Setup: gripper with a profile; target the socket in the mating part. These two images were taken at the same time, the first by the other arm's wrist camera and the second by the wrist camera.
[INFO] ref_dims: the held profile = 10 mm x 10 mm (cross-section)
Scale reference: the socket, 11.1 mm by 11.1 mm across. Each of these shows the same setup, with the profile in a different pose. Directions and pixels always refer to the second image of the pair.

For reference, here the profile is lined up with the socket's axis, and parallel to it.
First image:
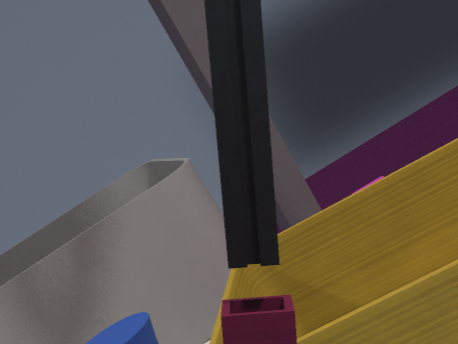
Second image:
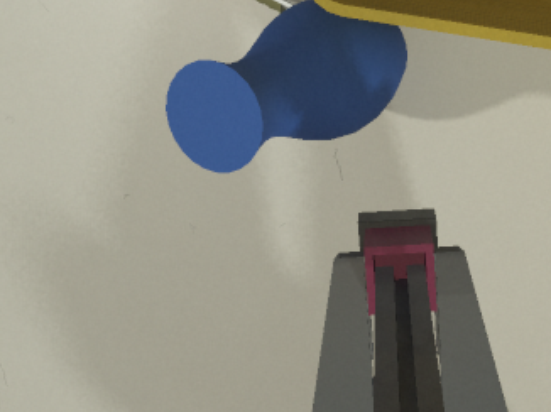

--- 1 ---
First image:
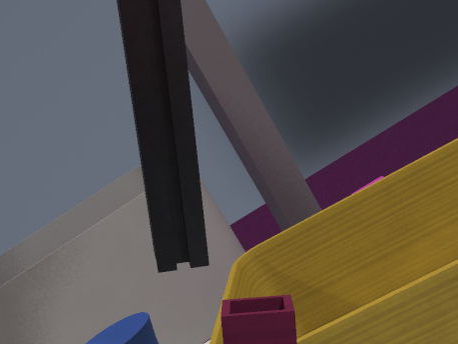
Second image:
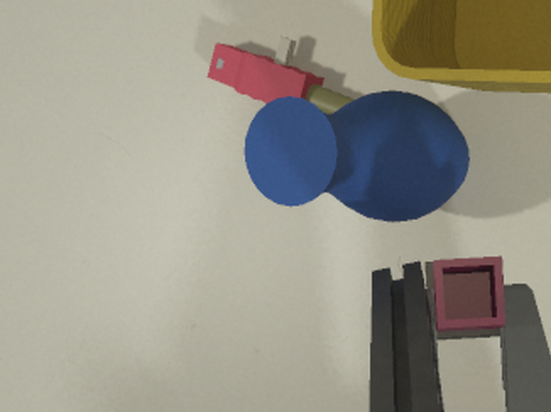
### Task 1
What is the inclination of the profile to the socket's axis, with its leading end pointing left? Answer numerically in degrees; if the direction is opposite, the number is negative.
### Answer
1
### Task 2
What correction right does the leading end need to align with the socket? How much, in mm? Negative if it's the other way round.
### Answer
14.4
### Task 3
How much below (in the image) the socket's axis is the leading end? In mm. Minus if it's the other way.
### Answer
0.1
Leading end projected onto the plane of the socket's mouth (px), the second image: (401, 292)
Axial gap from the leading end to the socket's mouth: 10.7 mm

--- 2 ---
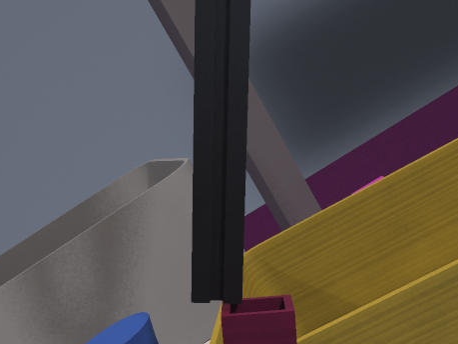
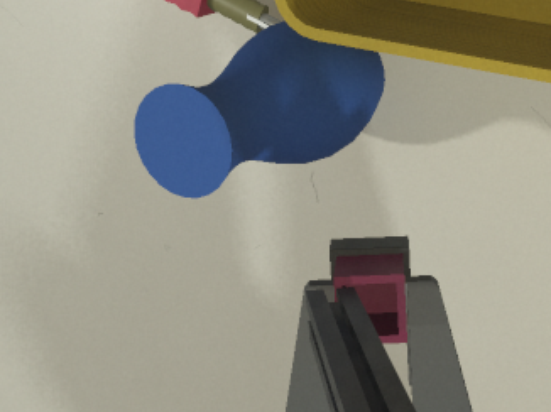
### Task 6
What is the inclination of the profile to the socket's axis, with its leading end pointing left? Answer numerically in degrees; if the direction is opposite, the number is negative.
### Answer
6
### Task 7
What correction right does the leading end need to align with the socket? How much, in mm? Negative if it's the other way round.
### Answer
8.0
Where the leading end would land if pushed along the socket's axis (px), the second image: (332, 310)
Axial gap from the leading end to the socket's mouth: 2.0 mm

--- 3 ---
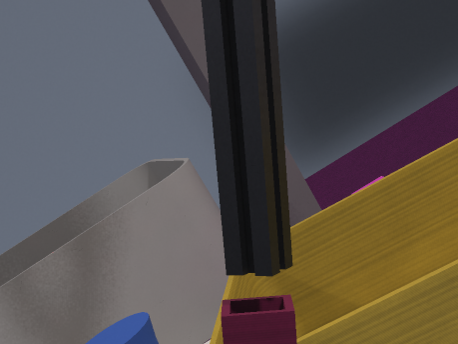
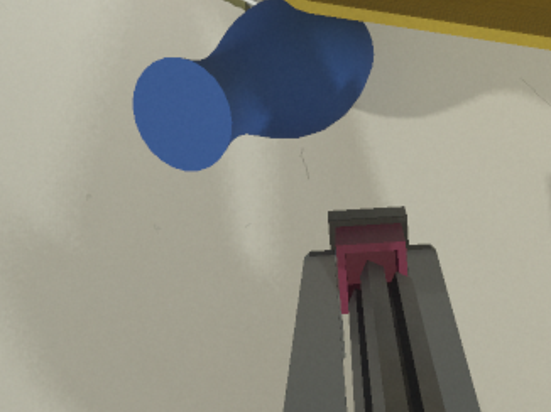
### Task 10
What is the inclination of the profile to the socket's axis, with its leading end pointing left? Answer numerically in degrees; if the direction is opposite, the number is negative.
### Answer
0
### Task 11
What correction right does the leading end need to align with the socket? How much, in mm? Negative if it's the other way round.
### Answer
-1.2
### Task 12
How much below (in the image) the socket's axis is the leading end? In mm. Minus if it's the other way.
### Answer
1.2
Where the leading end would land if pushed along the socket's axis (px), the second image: (378, 283)
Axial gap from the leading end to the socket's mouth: 7.3 mm

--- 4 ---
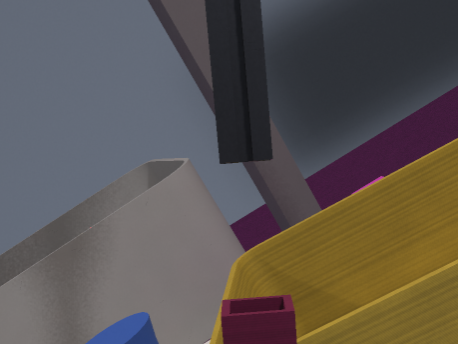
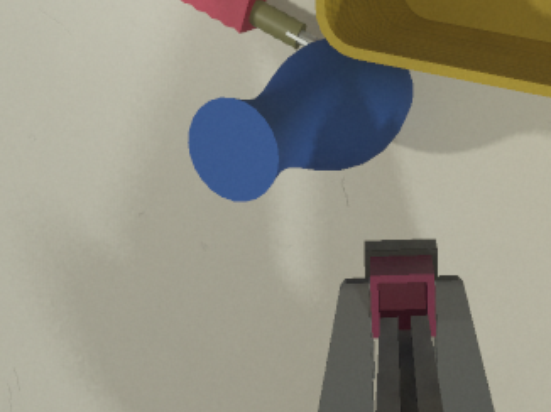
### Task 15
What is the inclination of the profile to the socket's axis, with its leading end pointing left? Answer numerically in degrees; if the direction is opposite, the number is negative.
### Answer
0
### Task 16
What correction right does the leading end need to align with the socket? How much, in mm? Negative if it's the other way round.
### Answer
0.0
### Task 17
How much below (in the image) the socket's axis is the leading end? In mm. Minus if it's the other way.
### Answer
0.3
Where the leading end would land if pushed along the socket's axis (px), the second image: (403, 307)
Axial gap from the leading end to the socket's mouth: 28.5 mm
